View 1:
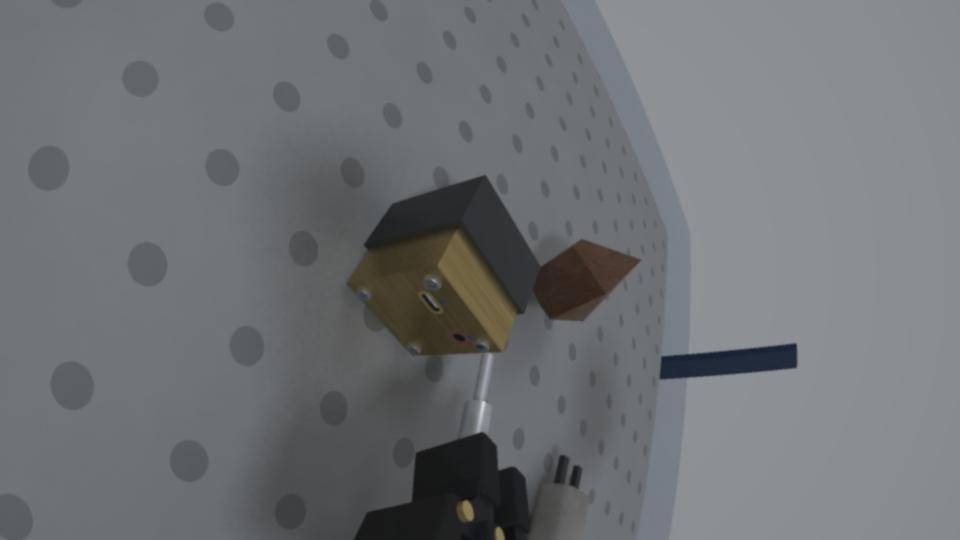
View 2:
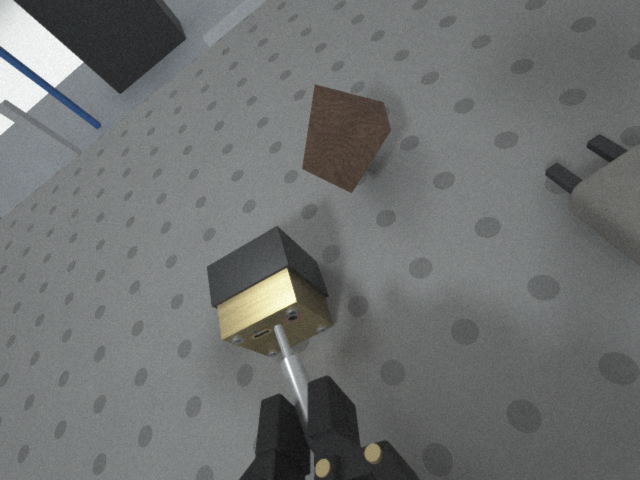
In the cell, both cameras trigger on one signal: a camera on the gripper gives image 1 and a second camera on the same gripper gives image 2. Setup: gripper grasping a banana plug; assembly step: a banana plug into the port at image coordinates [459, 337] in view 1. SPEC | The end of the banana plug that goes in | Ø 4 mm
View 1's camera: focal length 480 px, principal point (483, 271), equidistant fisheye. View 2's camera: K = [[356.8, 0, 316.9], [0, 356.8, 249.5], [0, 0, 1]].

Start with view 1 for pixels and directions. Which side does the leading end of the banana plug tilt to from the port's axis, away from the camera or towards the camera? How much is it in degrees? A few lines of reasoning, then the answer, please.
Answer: Leading end at (488, 354)
20 mm back along its center line: (477, 411)
If it were straight, that would be at (467, 406)
The difference has a component of 1.5 px away from the camera
At about 1.32 px/mm, that's 1.5 / 1.32 = 1.1 mm
Its back end leans asin(1.1 / 20) = 3° that way, so its leading end points towards the camera
Answer: Towards, 3 degrees
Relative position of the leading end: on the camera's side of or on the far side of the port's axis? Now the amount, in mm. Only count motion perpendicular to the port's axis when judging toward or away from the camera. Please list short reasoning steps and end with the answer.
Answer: View 1: leading end at (488, 354), port at (459, 337)
View 2: leading end at (277, 326), port at (292, 318)
Let g be the gap along the axis, d the offset away from view 1's camera, and s the offset to the right in view 1
s ≈ 11.2 mm
In view 1 it looks 1.3 mm out along the axis: 0.86 g + 0.51 d - 0.02 s = 1.3
In view 2 it looks -7.4 mm across the axis (right is positive): 0.94 d + 0.33 s = -7.4
Solving: g = 8.8 mm, d = -11.8 mm
Answer: Camera's side, 11.8 mm
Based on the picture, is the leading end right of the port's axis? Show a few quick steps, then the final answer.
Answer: Leading end at (488, 354), port at (459, 337)
Gap along the axis ≈ 8.8 mm
Pushed straight in, it lands at (496, 333)
Its miss has a component of 32.5 px right
Scale that way ≈ 2.91 px/mm
Offset = 32.5 / 2.91 = 11.2 mm
Answer: Yes
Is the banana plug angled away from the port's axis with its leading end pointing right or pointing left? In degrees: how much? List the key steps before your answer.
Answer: Leading end at (488, 354)
20 mm back along its center line: (477, 411)
If it were straight, that would be at (467, 406)
The difference has a component of 10.9 px right
At about 3.29 px/mm, that's 10.9 / 3.29 = 3.3 mm
Its back end leans asin(3.3 / 20) = 9° that way, so its leading end points left
Answer: Left, 9 degrees
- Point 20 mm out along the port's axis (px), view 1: (438, 384)
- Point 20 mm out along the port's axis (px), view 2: (303, 356)
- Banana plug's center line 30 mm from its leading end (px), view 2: (300, 387)
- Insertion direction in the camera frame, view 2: [-0.28, -0.77, 0.57]
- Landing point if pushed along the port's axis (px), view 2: (273, 309)
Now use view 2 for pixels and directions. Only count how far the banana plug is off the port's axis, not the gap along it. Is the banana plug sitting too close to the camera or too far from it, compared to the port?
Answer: Too close
